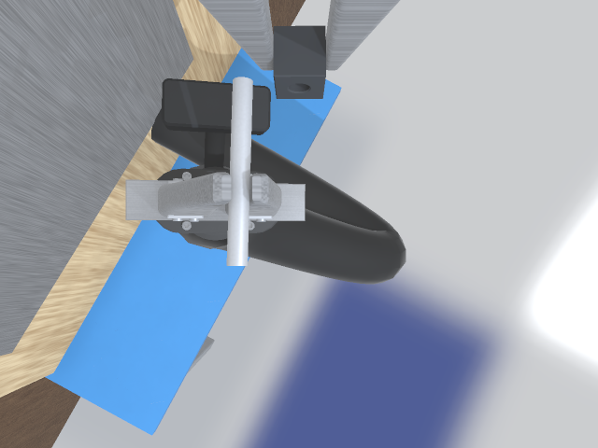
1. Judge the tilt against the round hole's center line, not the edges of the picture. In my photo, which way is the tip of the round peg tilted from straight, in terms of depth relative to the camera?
Toward the camera
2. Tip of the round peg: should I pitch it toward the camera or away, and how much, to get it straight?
Away, 2°
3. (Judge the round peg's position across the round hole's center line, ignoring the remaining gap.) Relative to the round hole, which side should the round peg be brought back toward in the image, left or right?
Right
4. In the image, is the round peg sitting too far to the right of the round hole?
No
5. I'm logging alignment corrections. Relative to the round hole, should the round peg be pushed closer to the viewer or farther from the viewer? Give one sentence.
It should be pushed farther from the viewer.
